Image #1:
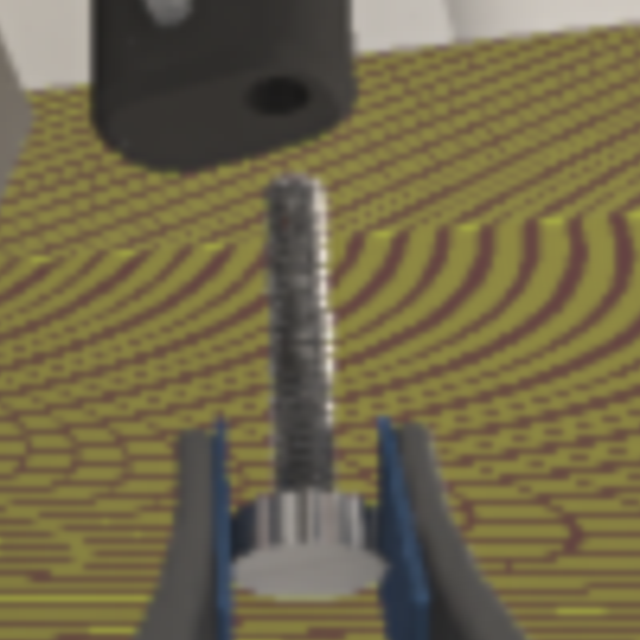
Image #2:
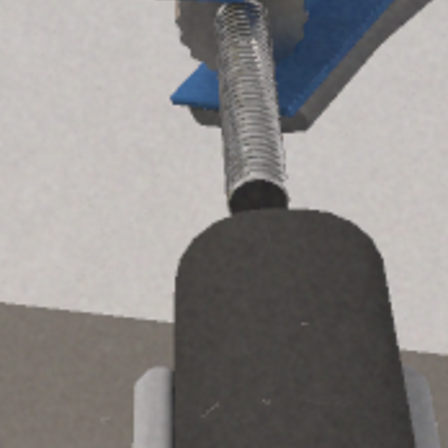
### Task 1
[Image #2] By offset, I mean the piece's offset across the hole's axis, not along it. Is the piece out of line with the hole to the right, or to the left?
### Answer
left

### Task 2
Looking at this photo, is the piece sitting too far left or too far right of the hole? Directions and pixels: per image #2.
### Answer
It's sitting too far left.
